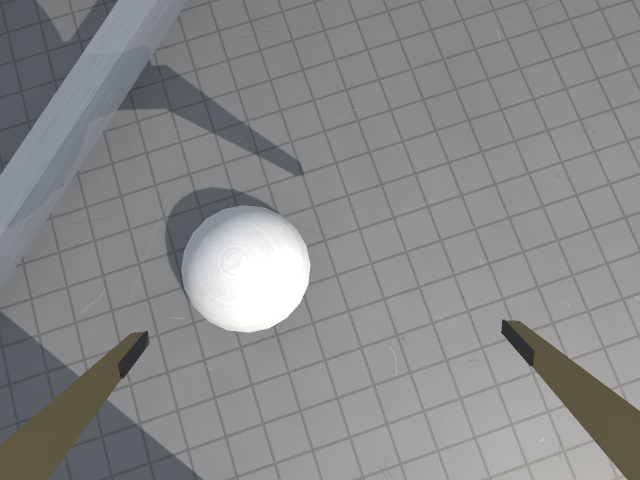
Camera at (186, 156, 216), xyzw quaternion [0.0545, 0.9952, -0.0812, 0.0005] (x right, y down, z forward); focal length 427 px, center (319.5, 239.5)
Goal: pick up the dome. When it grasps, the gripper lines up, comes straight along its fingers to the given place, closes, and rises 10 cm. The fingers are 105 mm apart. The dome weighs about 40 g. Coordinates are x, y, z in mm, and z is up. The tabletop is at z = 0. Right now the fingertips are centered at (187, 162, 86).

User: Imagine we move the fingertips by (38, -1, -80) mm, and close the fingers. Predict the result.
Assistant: A finger catches its edge, and pushes it aside.
